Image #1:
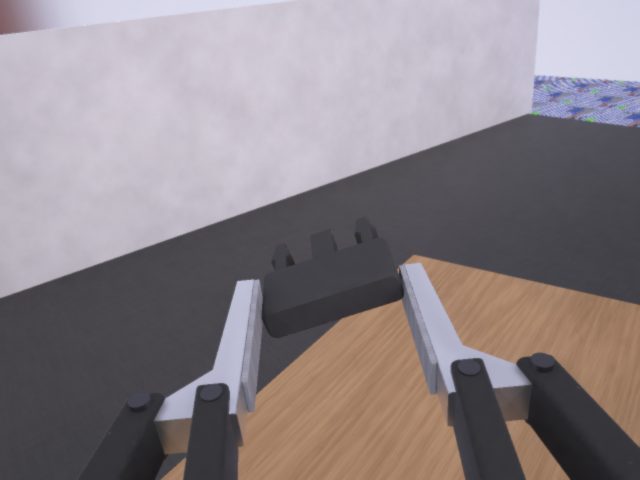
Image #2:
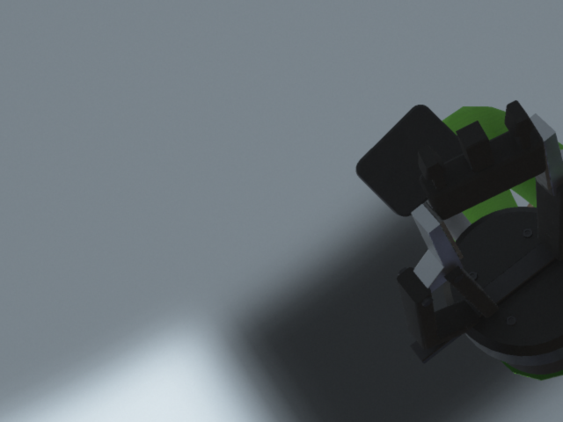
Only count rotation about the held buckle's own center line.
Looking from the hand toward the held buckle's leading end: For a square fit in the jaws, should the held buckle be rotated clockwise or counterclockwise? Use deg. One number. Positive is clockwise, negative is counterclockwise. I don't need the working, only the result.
13.4
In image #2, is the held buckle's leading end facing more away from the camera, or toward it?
toward
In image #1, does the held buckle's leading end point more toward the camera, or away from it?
away
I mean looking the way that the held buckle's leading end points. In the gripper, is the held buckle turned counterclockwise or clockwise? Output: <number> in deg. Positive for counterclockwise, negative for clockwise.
13.4
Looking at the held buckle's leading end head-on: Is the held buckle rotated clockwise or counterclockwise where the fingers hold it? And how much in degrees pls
clockwise, 13.4°
